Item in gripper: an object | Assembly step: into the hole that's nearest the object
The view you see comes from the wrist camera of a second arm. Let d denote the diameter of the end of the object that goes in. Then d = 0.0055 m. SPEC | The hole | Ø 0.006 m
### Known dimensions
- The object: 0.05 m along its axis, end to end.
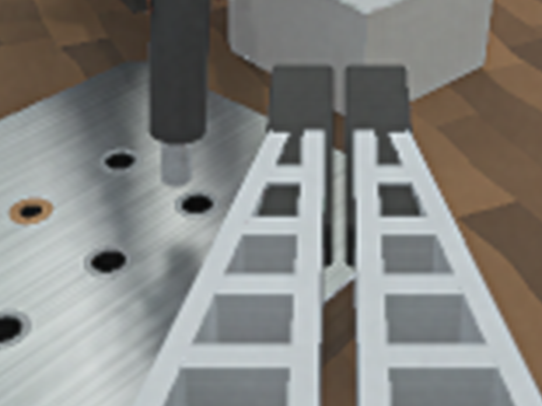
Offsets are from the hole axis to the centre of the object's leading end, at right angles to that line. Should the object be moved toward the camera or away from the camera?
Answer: away from the camera
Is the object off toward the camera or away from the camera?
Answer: toward the camera
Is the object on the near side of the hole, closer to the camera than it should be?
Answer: Yes
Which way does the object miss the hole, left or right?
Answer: left
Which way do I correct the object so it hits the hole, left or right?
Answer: right
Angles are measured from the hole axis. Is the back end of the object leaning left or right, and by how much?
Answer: Right, 3°
